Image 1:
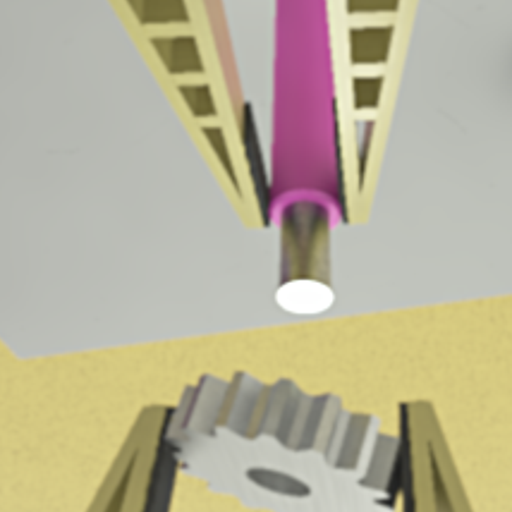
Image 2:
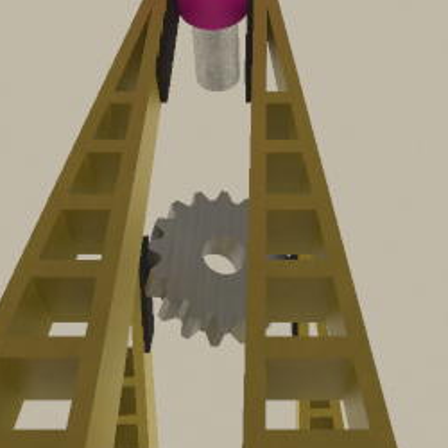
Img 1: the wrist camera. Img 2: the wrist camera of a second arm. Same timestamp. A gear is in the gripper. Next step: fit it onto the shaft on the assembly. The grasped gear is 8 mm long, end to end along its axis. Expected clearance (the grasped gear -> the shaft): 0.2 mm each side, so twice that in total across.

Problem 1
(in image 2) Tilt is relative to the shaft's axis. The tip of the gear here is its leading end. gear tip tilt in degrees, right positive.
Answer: 16

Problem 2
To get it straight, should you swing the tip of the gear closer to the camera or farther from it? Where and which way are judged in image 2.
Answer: farther

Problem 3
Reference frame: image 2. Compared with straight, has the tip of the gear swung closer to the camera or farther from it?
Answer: closer

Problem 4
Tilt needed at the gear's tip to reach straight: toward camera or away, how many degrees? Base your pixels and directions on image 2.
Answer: Away, 2°

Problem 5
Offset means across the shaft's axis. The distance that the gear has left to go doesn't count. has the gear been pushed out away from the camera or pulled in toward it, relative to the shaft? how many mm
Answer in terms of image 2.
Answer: pulled in toward the camera, 18.2 mm

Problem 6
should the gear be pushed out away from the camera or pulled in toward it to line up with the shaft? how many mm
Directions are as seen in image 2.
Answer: pushed out away from the camera, 18.2 mm

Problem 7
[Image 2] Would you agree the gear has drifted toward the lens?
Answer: Yes

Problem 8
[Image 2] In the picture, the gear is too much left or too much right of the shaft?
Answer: Too much left

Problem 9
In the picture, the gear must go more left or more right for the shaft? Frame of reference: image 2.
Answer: More right

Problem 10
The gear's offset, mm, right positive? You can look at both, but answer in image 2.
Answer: -1.1 mm
